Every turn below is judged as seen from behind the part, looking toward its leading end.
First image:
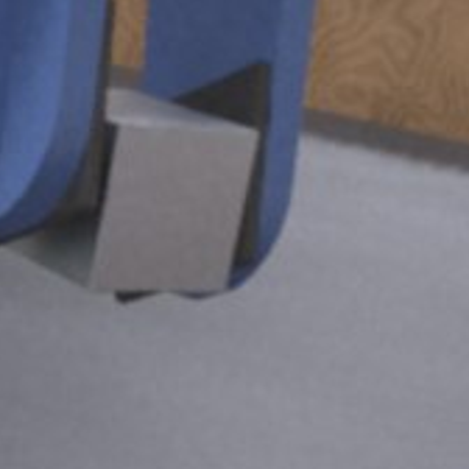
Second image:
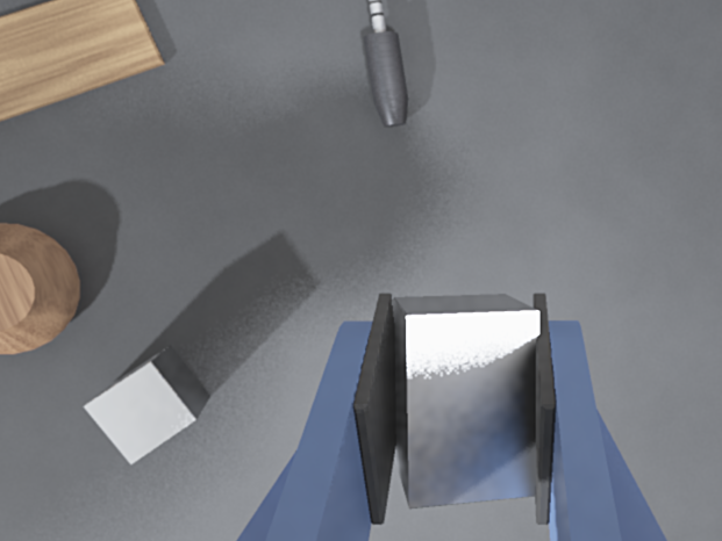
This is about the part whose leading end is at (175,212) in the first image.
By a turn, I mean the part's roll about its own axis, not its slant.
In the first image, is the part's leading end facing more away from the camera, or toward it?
toward
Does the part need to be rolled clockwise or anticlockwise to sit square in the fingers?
anticlockwise
